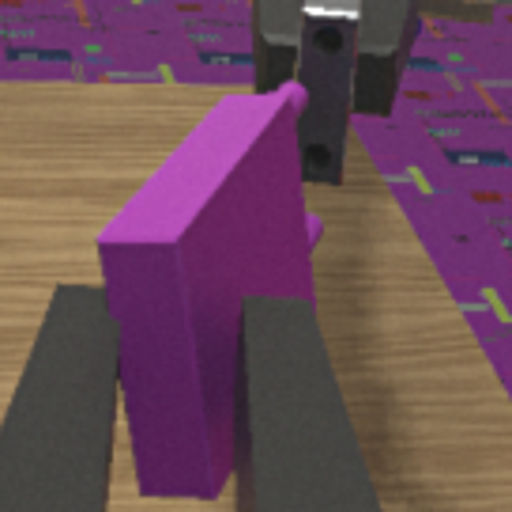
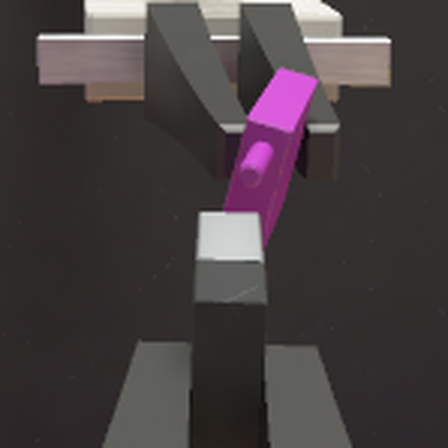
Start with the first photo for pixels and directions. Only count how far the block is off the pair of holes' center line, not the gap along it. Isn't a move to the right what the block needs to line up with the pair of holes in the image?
Yes
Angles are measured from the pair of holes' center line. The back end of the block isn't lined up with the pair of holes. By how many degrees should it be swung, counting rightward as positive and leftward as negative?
+10°
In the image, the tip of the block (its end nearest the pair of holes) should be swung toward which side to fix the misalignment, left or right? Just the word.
left
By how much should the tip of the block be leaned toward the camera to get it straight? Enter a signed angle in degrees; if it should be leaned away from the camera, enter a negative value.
-4°
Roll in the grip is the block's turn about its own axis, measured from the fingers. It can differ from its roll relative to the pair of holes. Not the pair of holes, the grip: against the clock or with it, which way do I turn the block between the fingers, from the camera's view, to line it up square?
with
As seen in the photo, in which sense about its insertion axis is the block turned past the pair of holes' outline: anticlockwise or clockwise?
anticlockwise
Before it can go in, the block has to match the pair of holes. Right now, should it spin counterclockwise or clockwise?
clockwise
